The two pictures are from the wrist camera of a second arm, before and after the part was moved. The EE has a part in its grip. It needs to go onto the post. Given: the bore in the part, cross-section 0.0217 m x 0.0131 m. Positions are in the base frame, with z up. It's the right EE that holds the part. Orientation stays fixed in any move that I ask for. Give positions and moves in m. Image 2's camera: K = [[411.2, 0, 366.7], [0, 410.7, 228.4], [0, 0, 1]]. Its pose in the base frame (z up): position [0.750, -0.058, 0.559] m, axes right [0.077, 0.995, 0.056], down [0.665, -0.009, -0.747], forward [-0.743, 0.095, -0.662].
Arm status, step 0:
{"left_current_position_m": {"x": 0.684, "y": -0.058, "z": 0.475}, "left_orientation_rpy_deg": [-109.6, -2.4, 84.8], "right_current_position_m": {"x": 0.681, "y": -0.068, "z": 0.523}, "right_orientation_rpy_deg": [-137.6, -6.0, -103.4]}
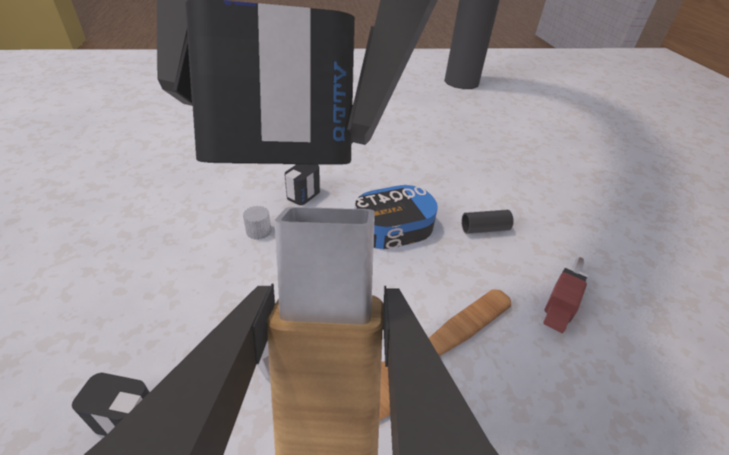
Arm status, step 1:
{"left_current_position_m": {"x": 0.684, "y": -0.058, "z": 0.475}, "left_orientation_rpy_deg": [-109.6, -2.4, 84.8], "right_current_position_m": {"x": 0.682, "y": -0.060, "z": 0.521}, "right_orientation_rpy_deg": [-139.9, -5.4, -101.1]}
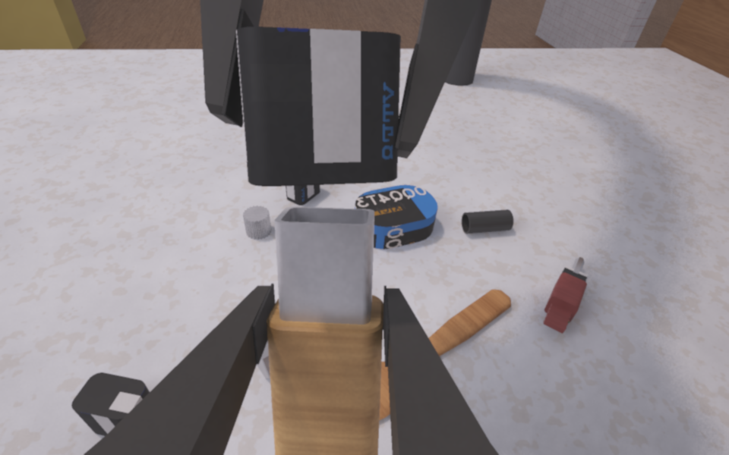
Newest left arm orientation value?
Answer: [-109.6, -2.4, 84.8]
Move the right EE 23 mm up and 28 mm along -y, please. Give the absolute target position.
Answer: {"x": 0.682, "y": -0.088, "z": 0.544}
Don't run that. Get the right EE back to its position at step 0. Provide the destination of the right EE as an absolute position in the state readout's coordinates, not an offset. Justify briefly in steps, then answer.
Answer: Now at {"x": 0.682, "y": -0.060, "z": 0.521}
Move by {"x": -0.001, "y": -0.008, "z": 0.002}
x: 0.682 - 0.001 = 0.681
y: -0.060 - 0.008 = -0.068
z: 0.521 + 0.002 = 0.523
Answer: {"x": 0.681, "y": -0.068, "z": 0.523}
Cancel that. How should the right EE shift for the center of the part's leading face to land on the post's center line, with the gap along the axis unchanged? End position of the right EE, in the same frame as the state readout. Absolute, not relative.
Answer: {"x": 0.671, "y": -0.059, "z": 0.516}
